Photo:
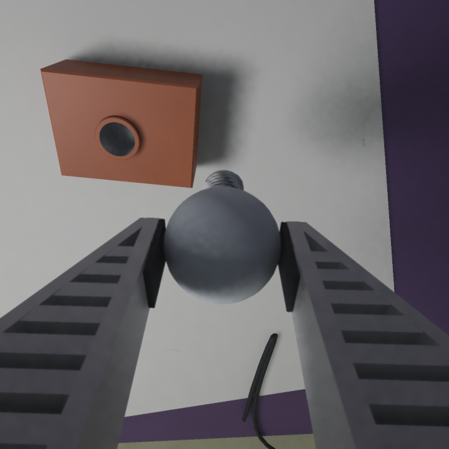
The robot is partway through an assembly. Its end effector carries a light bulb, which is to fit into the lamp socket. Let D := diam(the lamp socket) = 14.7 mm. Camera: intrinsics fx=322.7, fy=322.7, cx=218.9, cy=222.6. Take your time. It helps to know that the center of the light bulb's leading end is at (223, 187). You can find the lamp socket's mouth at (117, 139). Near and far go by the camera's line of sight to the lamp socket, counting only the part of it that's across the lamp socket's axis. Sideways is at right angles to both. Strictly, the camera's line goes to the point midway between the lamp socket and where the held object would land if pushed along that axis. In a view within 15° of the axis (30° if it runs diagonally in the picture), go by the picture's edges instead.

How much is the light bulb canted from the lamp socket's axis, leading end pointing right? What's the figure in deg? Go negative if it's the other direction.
0

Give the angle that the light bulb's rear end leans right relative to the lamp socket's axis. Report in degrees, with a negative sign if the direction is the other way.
0

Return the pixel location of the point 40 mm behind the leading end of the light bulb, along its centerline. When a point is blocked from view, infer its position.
(221, 265)

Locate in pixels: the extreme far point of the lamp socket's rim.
(112, 154)

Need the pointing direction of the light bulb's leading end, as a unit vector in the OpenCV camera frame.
[0.02, -0.57, 0.82]

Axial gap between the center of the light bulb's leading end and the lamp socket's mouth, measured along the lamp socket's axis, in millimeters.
29.9 mm

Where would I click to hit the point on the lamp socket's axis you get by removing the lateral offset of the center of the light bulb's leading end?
(92, 171)

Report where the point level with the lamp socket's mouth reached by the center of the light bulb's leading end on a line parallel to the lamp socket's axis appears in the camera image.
(224, 153)
